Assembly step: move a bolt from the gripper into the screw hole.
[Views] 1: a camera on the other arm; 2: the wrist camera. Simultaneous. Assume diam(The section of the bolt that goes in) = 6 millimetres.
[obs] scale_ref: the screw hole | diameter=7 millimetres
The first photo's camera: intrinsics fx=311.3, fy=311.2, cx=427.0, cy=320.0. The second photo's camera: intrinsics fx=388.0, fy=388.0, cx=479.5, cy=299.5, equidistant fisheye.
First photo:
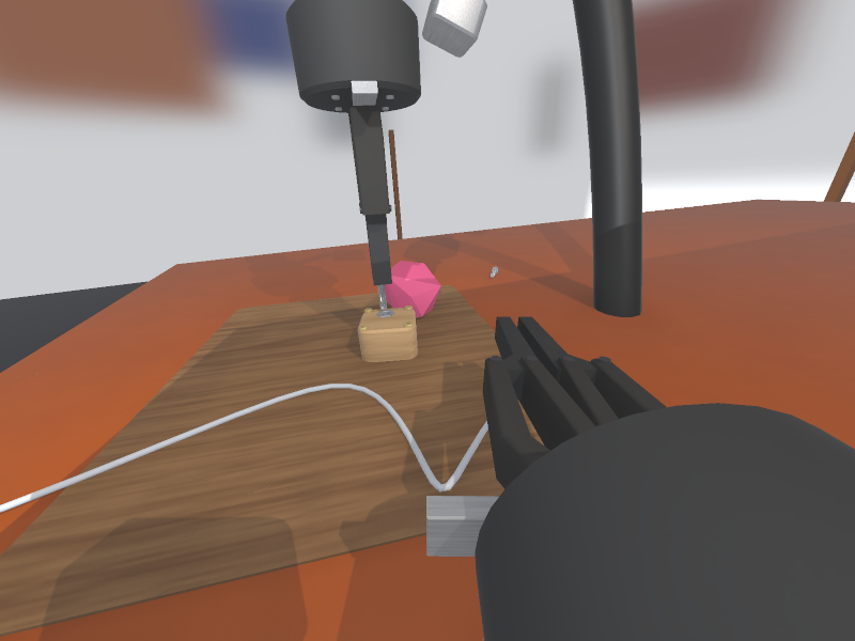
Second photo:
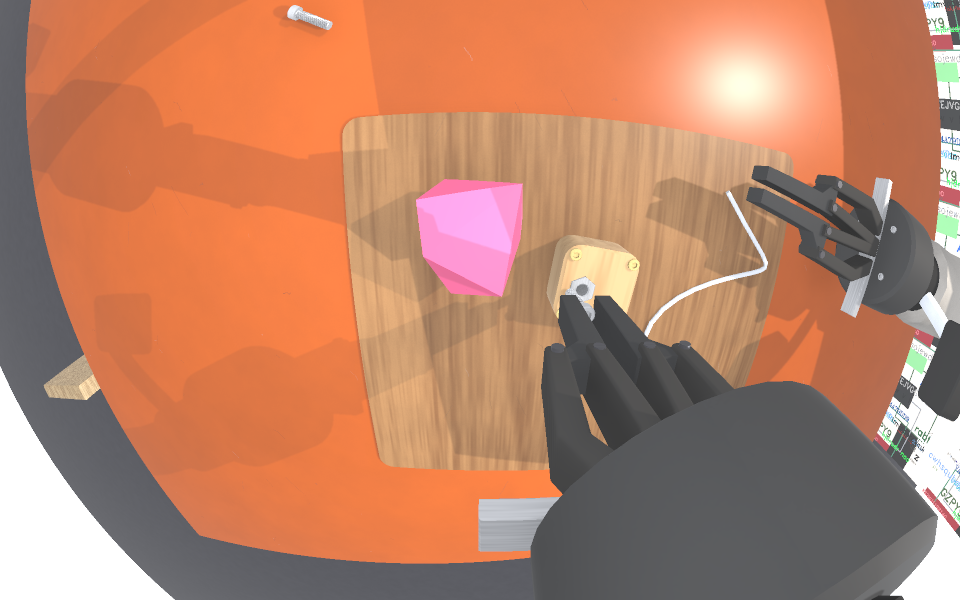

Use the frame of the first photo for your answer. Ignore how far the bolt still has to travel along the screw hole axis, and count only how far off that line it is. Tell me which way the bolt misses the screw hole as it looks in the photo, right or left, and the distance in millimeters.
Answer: Left, 1.4 millimeters
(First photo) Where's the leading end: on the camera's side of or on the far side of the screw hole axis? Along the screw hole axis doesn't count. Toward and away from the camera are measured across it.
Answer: far side
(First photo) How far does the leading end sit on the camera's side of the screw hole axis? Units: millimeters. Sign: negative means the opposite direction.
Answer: -7.3
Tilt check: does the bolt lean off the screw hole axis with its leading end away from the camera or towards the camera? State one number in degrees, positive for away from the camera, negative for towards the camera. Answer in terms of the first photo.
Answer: 3
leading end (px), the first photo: (383, 308)
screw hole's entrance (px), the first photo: (385, 312)
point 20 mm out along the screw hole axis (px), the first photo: (383, 290)
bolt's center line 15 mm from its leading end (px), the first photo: (381, 292)
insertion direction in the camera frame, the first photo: [0.05, 0.91, 0.41]
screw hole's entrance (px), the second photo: (582, 290)
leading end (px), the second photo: (570, 293)
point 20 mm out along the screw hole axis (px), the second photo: (591, 304)
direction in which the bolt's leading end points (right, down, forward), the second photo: [-0.05, -0.37, 0.93]
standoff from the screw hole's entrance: 1.4 mm
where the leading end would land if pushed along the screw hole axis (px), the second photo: (569, 292)
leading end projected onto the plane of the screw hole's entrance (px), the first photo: (383, 309)
